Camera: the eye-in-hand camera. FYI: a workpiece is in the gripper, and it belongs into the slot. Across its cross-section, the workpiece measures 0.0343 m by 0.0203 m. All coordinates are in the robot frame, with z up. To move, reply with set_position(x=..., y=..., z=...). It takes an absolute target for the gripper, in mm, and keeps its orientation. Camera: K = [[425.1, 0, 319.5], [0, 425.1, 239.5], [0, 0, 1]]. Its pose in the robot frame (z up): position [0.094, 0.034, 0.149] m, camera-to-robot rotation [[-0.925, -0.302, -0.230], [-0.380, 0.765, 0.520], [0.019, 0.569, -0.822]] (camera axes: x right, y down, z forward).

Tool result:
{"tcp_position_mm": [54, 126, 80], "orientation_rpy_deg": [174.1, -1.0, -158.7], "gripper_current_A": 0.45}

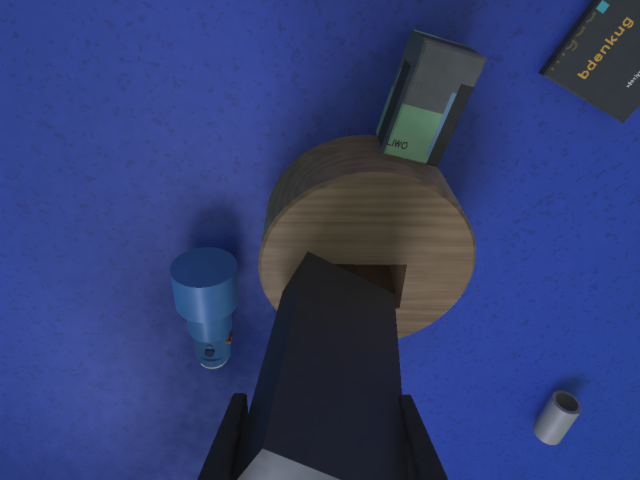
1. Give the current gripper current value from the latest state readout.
0.45 A

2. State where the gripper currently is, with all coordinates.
[54, 126, 80]
